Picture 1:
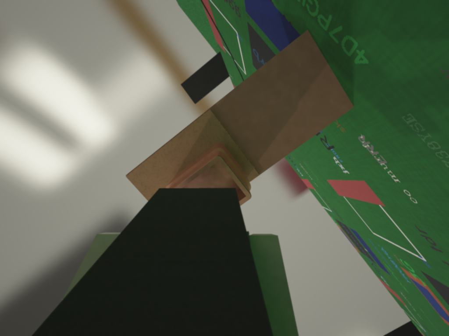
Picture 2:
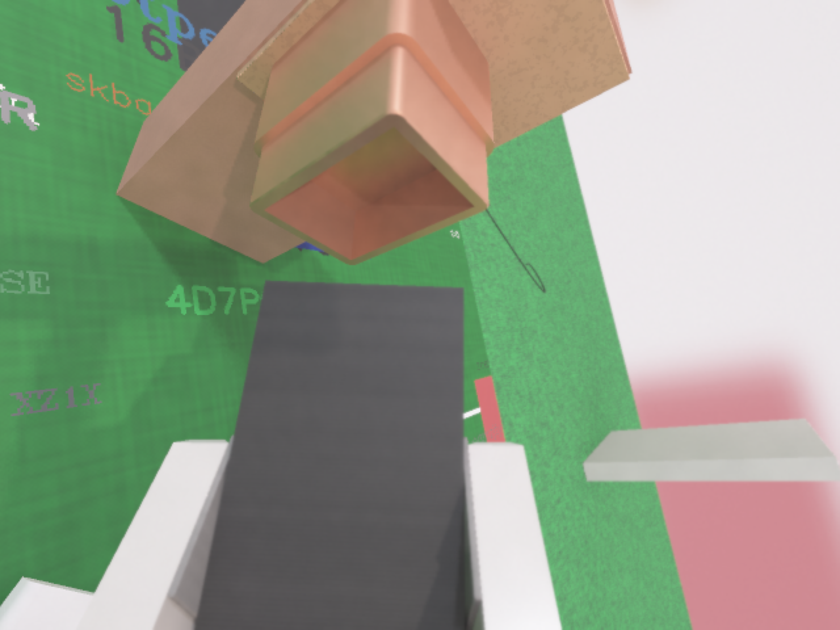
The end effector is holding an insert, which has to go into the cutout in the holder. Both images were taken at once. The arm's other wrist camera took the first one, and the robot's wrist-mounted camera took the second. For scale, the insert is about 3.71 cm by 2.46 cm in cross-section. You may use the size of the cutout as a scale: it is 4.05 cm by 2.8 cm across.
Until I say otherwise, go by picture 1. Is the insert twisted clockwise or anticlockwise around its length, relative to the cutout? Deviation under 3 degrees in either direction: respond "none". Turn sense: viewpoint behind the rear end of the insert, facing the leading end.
Clockwise

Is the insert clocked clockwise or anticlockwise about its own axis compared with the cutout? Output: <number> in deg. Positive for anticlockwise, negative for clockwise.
-38

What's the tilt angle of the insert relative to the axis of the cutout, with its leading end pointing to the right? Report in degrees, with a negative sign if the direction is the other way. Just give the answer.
-1

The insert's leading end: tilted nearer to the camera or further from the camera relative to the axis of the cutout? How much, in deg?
1 degree further

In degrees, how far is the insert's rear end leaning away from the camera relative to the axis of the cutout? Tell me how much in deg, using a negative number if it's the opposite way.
-1

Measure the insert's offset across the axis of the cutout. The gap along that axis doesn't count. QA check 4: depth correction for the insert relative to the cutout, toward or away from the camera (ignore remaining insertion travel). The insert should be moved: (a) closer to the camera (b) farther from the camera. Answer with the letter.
b
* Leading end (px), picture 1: (198, 211)
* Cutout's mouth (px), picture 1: (206, 198)
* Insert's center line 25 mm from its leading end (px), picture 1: (192, 238)
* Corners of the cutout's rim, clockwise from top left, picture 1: (166, 200), (218, 160), (246, 196), (195, 232)
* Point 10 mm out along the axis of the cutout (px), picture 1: (205, 204)
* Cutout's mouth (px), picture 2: (367, 208)
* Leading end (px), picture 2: (371, 310)
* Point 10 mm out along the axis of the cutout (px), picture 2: (364, 245)
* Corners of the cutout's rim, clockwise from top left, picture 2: (263, 210), (394, 126), (474, 206), (350, 260)
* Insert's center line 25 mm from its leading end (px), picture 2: (360, 430)
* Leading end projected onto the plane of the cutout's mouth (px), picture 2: (378, 215)
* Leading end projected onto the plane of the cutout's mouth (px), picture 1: (202, 194)

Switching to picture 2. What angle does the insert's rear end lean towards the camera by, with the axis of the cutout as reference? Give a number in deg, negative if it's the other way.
-1
